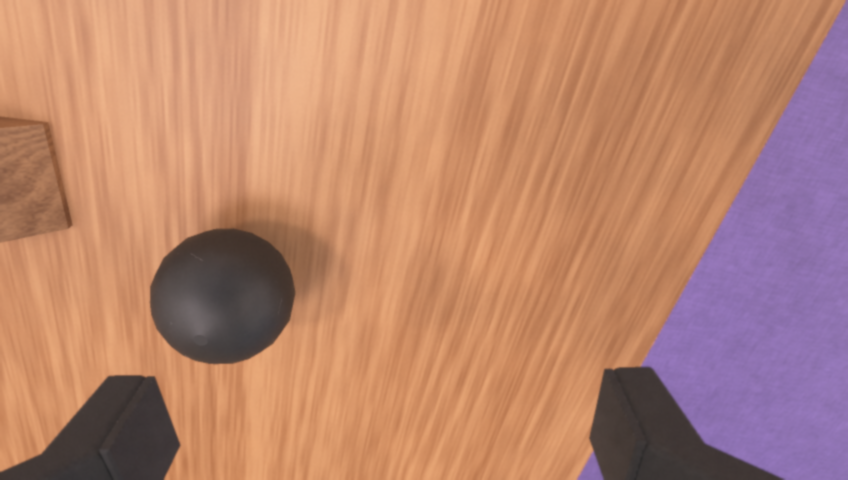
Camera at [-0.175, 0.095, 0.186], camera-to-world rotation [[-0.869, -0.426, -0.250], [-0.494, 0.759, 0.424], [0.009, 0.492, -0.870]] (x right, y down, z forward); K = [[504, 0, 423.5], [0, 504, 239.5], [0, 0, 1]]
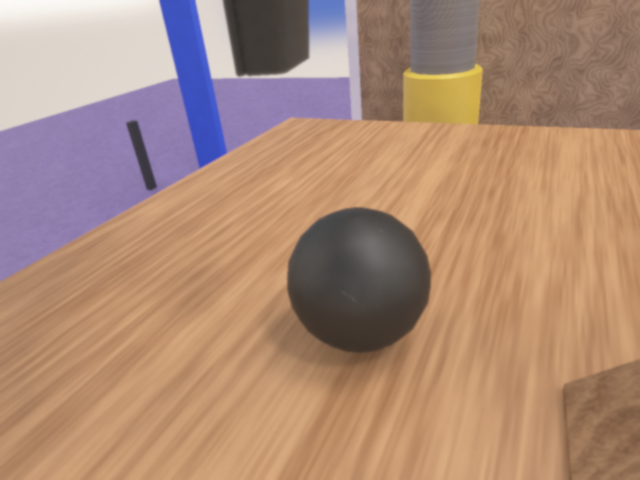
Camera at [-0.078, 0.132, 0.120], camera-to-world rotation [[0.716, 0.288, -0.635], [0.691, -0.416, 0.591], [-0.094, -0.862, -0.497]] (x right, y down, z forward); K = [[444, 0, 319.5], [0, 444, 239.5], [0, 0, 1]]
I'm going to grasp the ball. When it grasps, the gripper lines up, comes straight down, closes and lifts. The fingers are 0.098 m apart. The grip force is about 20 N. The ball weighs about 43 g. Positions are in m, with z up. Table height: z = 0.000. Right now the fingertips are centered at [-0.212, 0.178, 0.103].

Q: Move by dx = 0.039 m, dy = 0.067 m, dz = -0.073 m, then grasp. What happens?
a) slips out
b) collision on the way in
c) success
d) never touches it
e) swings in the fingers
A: c

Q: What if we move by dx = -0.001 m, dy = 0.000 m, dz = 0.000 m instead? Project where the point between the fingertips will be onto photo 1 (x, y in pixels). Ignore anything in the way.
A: [384, 408]

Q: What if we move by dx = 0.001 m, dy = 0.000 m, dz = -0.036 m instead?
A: [387, 309]

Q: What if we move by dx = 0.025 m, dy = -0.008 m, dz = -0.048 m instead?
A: [328, 233]

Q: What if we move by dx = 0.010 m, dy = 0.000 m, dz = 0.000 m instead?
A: [345, 393]

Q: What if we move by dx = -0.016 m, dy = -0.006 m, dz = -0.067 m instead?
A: [442, 261]

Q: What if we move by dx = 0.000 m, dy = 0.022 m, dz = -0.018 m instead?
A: [349, 405]
